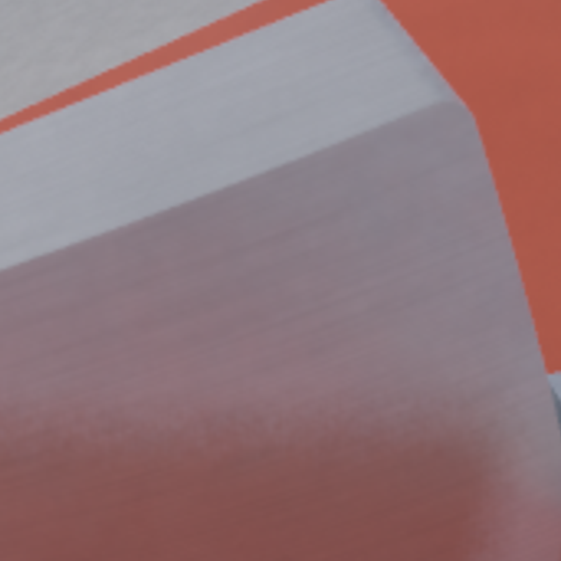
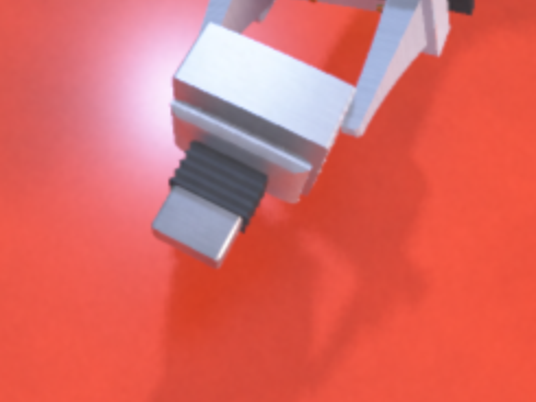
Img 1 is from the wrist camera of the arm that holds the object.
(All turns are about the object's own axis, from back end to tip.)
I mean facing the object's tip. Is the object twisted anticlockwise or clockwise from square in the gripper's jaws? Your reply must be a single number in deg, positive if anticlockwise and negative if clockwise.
-23

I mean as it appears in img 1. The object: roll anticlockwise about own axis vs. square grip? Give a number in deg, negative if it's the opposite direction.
23
